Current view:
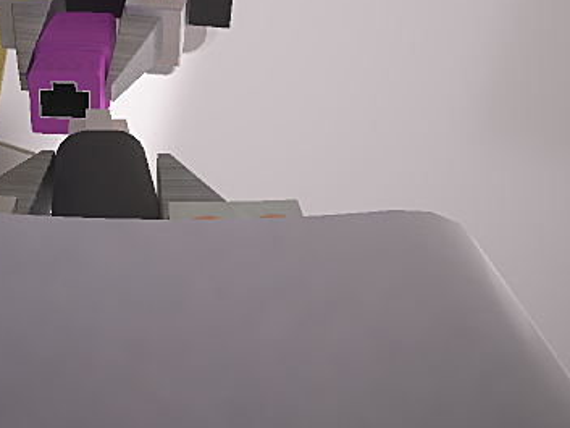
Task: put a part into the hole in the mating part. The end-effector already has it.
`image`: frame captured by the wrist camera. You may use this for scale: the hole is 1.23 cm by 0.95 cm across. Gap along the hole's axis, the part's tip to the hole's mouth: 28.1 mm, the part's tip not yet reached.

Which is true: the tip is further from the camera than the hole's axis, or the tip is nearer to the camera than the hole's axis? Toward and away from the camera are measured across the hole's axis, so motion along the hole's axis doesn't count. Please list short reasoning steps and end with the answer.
Tip at (98, 133), hole at (64, 104)
Gap along the axis ≈ 28.1 mm
Pushed straight in, it lands at (106, 80)
Its miss has a component of 33.1 px nearer to the camera
Scale that way ≈ 3.63 px/mm
Offset = 33.1 / 3.63 = 9.1 mm
Answer: nearer

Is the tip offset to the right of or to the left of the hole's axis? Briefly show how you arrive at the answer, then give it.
Tip at (98, 133), hole at (64, 104)
Gap along the axis ≈ 28.1 mm
Pushed straight in, it lands at (106, 80)
Its miss has a component of 35.5 px to the right
Scale that way ≈ 4.02 px/mm
Offset = 35.5 / 4.02 = 8.8 mm
Answer: right

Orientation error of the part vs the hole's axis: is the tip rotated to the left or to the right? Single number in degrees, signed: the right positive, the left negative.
-5

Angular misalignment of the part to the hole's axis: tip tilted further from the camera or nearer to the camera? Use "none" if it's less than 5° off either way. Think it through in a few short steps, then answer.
Tip at (98, 133)
30 mm back along its center line: (104, 202)
If it were straight, that would be at (84, 219)
The difference has a component of 19.6 px nearer to the camera
At about 4.99 px/mm, that's 19.6 / 4.99 = 3.9 mm
Its back end leans asin(3.9 / 30) = 7° that way, so its tip points further from the camera
Answer: further

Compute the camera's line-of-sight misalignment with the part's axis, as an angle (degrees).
22°

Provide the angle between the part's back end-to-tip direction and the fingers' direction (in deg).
9°

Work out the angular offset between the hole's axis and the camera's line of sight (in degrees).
26°

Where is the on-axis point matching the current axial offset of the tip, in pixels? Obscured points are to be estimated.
(48, 160)

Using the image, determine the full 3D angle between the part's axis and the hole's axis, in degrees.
9°
